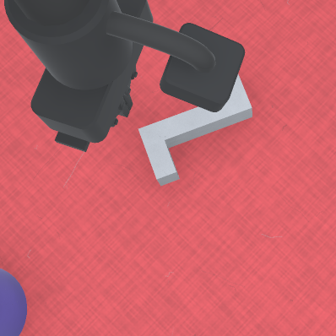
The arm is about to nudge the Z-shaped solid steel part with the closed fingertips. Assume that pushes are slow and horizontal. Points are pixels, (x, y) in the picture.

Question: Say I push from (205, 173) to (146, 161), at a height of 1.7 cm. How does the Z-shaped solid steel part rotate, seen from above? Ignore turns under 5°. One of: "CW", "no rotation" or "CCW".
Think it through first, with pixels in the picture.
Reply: In the picture, it goes mostly left.
The center of mass is at (196, 122).
The push's line passes below the center of mass.
Pushing left, below the center of mass, turns it clockwise.
Answer: CW
